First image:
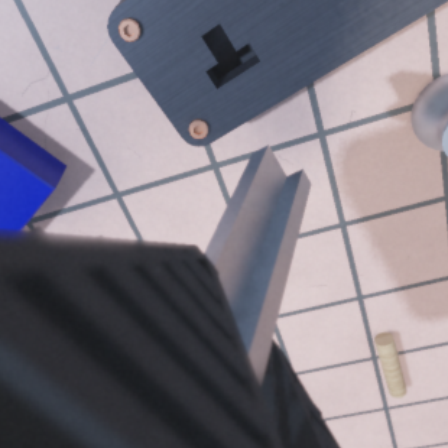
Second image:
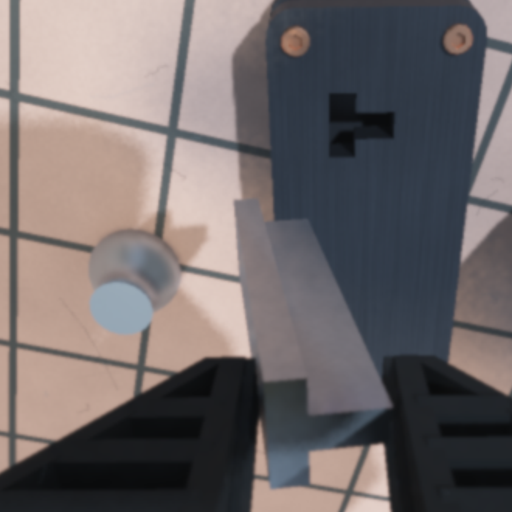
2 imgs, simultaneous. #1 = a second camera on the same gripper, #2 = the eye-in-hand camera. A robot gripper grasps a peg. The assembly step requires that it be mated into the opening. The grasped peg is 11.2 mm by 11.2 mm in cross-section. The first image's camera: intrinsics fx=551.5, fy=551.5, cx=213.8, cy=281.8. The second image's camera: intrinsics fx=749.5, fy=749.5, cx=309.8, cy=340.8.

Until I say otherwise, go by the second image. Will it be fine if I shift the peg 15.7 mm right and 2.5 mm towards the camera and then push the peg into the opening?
Not yet. Tilt the peg's tail end 8° left and 10° away from the camera, pivoting on its tip. Then make that move, and guide it straight in.
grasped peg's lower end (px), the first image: (274, 172)
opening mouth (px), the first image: (224, 53)
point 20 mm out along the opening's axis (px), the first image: (223, 81)
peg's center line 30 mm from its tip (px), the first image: (243, 252)
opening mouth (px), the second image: (361, 125)
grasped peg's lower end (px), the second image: (272, 232)
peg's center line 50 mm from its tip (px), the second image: (319, 395)
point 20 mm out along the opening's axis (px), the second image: (367, 167)
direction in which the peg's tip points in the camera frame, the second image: [-0.14, -0.44, 0.89]
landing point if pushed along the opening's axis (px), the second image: (281, 140)
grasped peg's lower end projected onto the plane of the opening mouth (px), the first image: (266, 100)
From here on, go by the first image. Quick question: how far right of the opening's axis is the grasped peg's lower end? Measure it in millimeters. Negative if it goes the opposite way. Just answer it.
+9.9
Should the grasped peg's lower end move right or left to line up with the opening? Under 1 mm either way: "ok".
left
